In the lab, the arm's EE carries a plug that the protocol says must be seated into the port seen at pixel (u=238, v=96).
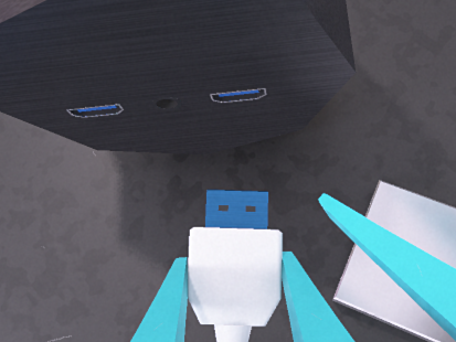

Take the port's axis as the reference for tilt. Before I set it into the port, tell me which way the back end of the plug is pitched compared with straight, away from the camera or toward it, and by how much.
Away from the camera by 7°
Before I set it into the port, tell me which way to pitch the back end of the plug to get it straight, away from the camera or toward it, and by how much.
Toward the camera by 7°
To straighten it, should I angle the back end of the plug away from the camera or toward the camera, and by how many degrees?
Toward the camera, 7 degrees
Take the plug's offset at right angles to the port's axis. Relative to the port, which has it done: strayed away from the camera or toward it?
toward
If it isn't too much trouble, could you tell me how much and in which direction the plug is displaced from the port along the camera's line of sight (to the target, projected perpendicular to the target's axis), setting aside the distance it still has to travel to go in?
16 mm toward the camera
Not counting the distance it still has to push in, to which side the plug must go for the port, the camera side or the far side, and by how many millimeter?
To the far side, 16 mm.
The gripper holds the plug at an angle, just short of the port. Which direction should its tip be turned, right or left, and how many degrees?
Left, 5 degrees
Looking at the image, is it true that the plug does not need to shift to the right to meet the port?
No
